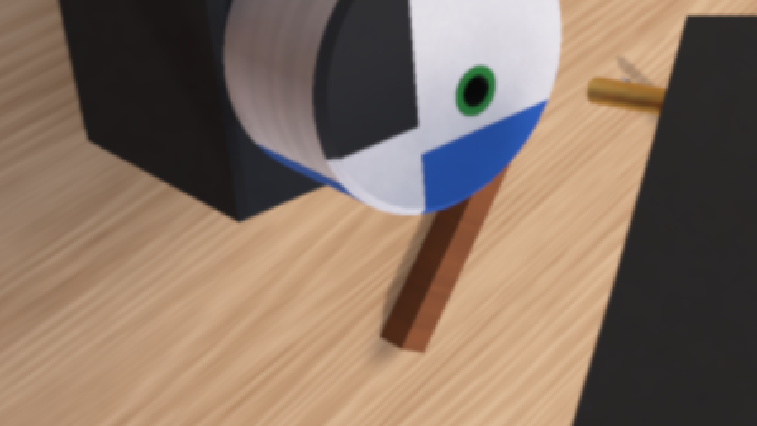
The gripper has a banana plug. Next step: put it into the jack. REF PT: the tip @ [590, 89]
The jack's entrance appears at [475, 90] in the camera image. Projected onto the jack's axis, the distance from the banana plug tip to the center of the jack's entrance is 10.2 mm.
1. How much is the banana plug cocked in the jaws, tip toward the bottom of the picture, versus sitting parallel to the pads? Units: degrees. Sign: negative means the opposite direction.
1
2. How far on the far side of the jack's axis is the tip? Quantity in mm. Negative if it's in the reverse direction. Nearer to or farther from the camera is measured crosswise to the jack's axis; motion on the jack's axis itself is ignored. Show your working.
Tip at [590, 89], jack at [475, 90]
Gap along the axis ≈ 10.2 mm
Pushed straight in, it lands at [539, 71]
Its miss has a component of 52.2 px to the far side
Scale that way ≈ 4.75 px/mm
Offset = 52.2 / 4.75 = 11.0 mm
=> 11.0
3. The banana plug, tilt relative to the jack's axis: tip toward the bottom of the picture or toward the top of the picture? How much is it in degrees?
9° down
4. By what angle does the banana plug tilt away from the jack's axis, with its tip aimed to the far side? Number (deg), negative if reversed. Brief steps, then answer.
Tip at [590, 89]
10 mm back along its center line: [652, 100]
If it were straight, that would be at [644, 108]
The difference has a component of 6.5 px to the far side
At about 4.09 px/mm, that's 6.5 / 4.09 = 1.6 mm
Its back end leans asin(1.6 / 10) = 9° that way, so its tip points to the near side
=> -9
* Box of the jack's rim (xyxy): [462, 74, 488, 107]
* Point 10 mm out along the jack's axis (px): [527, 110]
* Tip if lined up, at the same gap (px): [528, 110]
